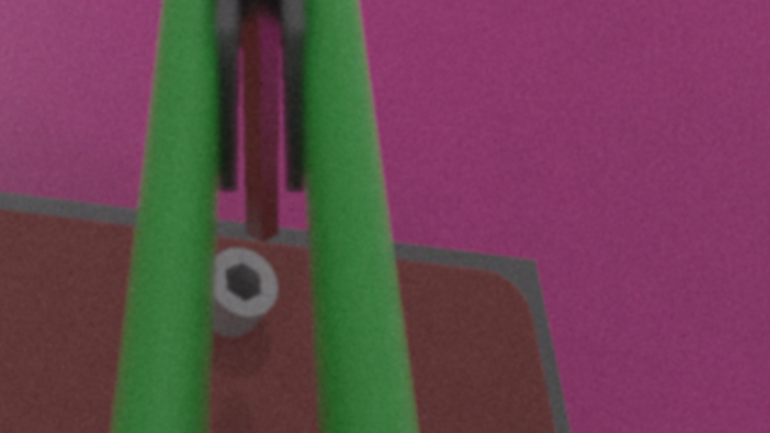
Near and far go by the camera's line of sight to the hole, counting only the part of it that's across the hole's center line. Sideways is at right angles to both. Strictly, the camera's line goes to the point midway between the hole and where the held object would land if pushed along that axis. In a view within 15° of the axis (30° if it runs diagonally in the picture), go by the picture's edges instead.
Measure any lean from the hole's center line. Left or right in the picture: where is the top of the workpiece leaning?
Left
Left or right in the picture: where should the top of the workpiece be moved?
Right
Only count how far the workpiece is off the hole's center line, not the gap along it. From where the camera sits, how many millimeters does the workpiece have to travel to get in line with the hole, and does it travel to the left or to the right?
2.3 mm, to the right
